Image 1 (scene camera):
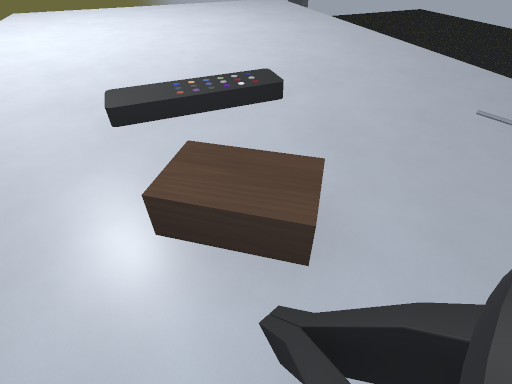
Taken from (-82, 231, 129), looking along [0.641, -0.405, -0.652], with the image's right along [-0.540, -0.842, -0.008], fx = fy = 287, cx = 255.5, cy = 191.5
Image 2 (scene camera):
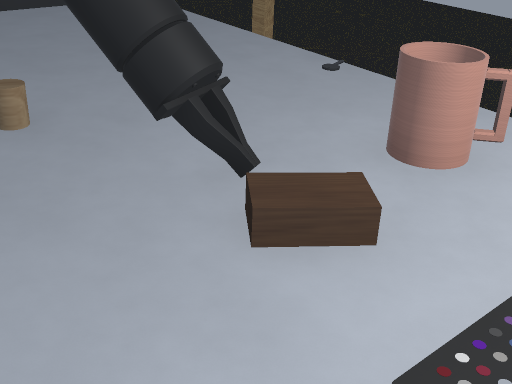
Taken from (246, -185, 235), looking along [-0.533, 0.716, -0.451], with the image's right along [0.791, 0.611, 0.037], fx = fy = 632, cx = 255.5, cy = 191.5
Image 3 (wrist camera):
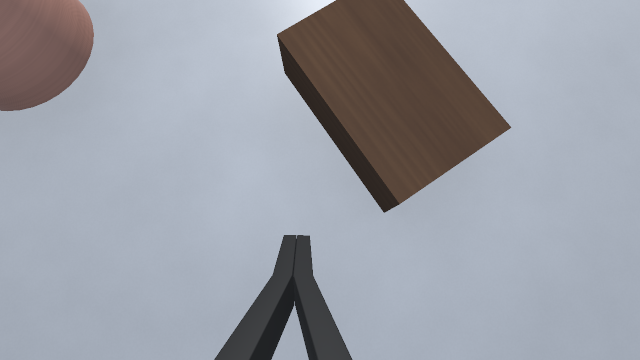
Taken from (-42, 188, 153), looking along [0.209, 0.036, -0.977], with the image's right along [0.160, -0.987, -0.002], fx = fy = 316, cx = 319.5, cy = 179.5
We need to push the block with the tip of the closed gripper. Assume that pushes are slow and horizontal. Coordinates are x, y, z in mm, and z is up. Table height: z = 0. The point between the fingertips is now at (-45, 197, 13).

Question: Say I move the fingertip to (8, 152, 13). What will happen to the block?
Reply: It slides, and turns counterclockwise by about 25° (seen from above).

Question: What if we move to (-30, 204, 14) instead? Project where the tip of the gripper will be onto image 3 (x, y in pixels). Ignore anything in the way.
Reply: (289, 214)
